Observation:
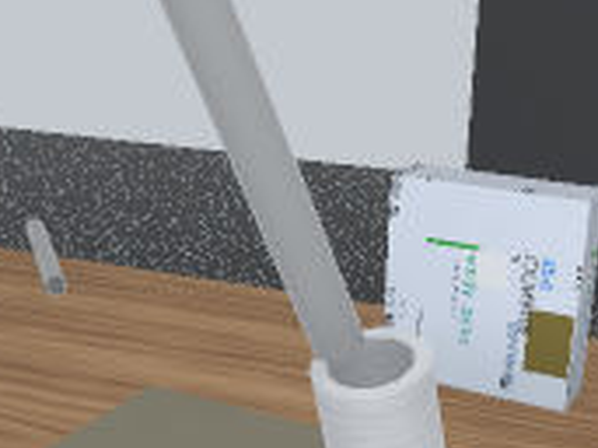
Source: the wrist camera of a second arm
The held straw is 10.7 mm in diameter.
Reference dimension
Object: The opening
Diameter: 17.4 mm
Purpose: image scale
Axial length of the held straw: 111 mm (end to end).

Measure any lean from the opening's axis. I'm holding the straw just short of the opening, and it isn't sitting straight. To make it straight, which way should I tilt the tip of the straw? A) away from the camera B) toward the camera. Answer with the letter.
B
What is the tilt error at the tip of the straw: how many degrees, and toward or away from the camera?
4° away from the camera
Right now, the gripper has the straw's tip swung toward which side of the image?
Right
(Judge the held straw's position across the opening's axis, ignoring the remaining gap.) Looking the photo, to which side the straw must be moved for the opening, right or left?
Right
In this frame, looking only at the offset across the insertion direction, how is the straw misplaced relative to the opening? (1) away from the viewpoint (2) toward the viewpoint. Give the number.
1
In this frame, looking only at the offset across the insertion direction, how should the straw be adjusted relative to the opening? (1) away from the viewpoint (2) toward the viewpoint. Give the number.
2
